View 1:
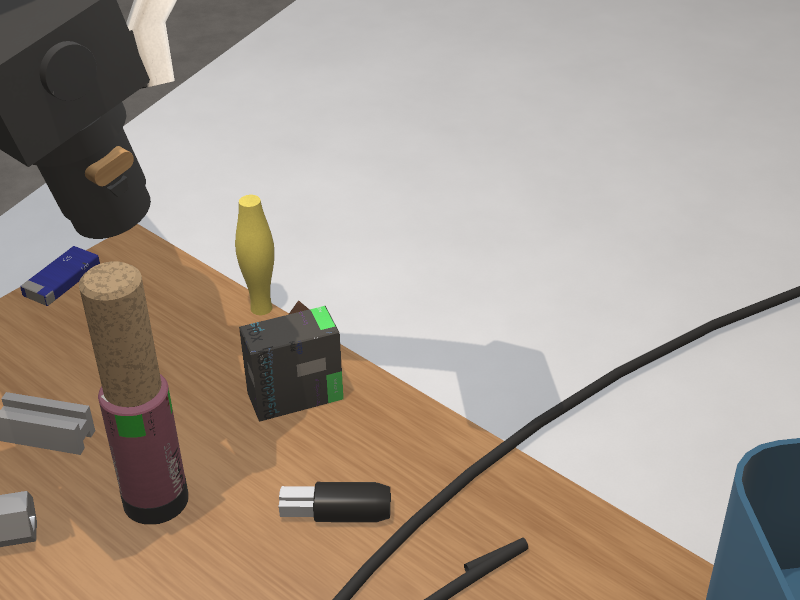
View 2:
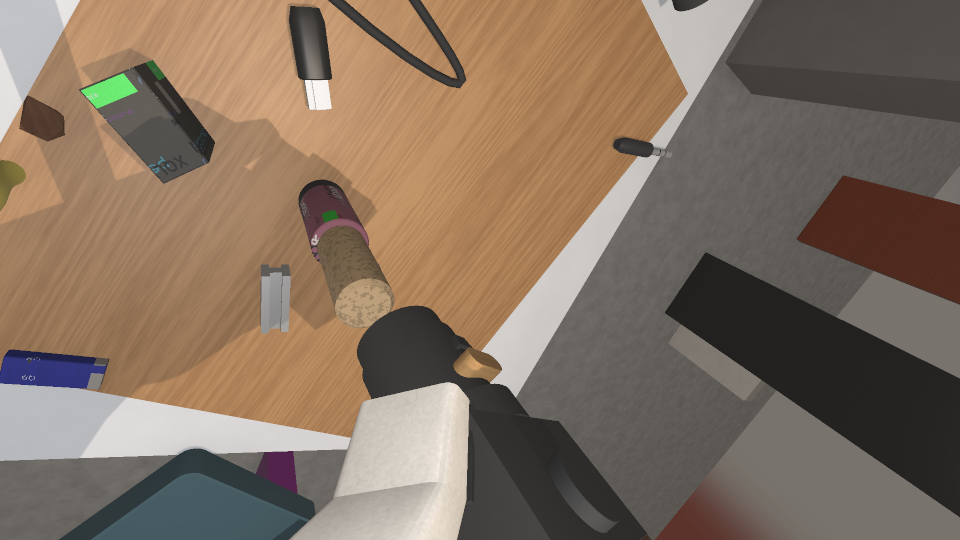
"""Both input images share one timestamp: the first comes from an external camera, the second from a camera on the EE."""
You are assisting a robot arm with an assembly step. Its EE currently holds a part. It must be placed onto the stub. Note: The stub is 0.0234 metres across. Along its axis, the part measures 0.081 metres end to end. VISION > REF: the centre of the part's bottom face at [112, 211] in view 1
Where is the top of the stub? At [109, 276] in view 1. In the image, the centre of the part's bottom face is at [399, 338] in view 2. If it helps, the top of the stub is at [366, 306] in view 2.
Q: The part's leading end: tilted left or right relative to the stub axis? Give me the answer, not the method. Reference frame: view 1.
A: right
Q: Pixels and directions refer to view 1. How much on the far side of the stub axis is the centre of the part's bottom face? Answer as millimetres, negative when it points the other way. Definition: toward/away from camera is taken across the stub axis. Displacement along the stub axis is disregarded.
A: -6.3
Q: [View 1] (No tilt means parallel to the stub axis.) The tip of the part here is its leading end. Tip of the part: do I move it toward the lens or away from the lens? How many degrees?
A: Toward the lens, 3.1°
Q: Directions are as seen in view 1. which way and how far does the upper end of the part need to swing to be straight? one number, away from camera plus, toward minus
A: +3.1°
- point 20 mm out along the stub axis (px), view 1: [100, 233]
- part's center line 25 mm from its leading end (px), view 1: [85, 157]
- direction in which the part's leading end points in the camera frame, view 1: [0.20, 0.69, 0.70]
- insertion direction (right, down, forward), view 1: [0.01, 0.78, 0.63]
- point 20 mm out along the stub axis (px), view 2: [379, 336]
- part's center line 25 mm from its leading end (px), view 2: [434, 398]
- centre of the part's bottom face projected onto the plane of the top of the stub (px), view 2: [375, 288]
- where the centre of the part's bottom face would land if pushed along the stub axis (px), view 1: [126, 283]
